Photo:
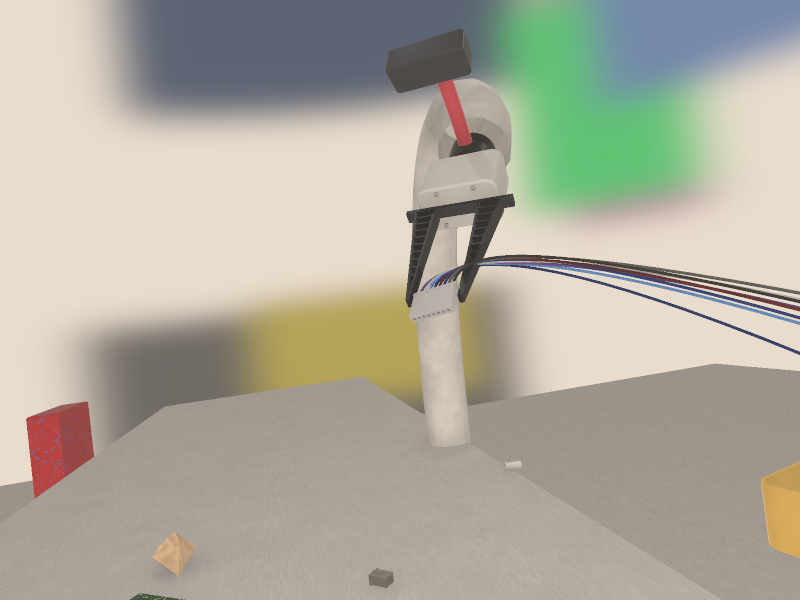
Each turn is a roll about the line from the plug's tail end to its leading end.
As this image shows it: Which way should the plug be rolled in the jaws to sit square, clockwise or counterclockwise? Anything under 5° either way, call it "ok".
Clockwise
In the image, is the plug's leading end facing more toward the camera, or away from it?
Toward
